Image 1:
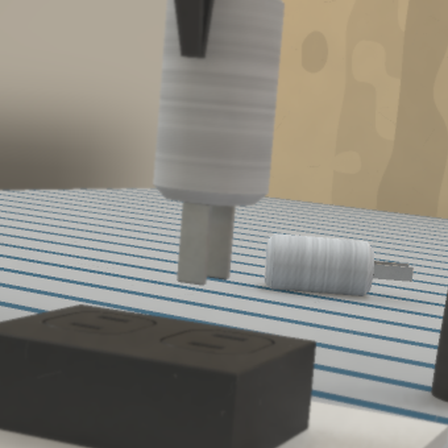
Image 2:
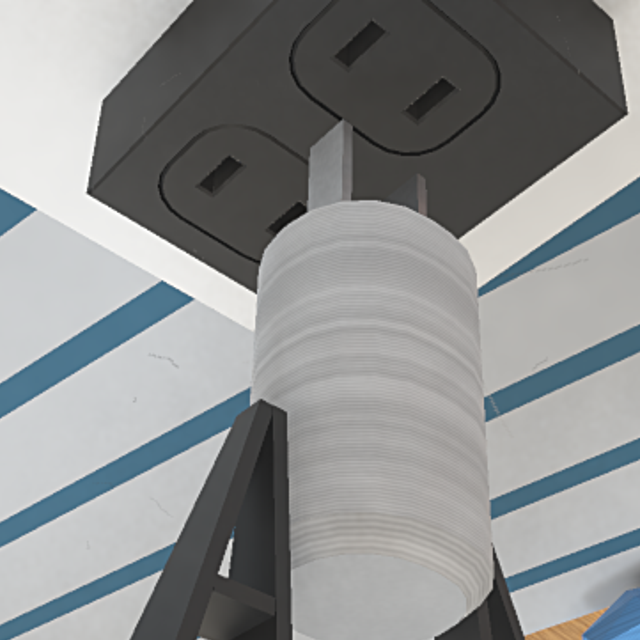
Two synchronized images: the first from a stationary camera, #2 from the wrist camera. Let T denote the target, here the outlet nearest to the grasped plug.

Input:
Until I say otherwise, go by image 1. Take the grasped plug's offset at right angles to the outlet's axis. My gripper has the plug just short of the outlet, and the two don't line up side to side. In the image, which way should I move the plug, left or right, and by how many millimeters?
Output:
Right, 4.3 mm

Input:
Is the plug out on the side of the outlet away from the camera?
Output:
Yes

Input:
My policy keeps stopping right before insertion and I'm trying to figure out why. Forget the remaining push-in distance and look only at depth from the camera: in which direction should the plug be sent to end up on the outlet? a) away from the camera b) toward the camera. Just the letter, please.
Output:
b

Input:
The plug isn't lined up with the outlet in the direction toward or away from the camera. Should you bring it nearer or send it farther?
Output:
Nearer
